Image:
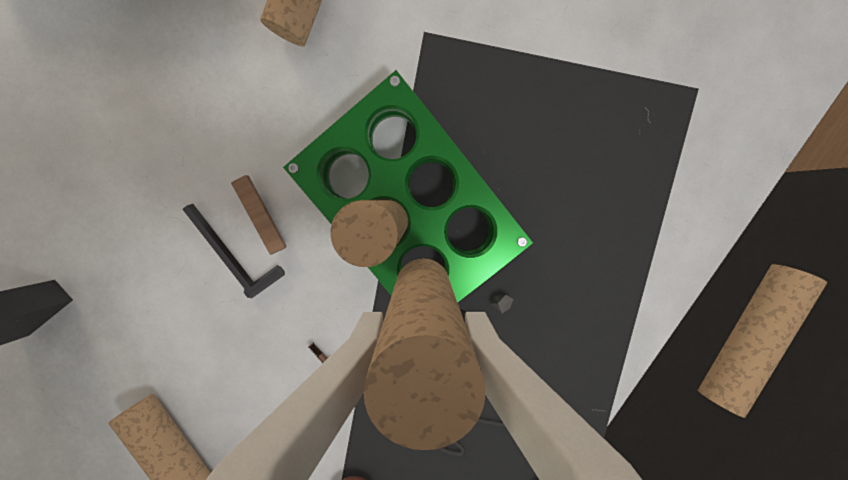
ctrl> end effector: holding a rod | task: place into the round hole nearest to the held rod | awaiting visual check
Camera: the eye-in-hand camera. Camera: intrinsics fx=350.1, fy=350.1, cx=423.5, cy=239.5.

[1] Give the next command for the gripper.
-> It's lined up and straight, so slide it straight in.
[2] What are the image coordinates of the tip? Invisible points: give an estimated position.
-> [423, 285]
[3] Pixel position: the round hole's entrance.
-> [423, 270]
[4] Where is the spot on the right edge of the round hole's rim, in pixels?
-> [446, 270]
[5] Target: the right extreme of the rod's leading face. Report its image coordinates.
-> [449, 285]
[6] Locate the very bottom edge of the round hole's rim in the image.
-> [423, 293]
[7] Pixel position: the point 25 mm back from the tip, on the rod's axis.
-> [423, 297]
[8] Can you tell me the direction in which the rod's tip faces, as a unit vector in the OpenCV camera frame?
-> [-0.01, -0.11, 0.99]
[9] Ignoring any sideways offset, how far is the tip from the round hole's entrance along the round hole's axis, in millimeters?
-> Unclear from nearly end-on: about 22 to 47 mm. A side view would settle it.
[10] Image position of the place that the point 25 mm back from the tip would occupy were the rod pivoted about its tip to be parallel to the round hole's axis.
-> [422, 297]
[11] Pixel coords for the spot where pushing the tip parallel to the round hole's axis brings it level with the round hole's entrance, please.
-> [423, 270]
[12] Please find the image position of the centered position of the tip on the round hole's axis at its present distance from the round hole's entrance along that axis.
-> [422, 285]
